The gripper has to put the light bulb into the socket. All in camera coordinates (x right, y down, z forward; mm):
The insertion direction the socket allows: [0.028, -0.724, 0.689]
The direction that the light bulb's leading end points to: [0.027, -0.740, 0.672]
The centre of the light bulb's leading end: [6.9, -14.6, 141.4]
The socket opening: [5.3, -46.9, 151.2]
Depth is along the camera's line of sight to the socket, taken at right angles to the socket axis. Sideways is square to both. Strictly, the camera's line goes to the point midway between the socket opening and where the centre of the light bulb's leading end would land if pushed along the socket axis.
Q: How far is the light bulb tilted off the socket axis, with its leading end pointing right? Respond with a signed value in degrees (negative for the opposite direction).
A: 0
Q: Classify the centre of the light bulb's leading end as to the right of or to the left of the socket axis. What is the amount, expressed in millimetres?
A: Right, 2.0 mm
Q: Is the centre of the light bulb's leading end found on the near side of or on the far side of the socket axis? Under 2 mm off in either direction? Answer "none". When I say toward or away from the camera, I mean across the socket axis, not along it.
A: Far side
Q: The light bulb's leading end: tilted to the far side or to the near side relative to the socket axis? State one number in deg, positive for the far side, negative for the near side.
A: -1
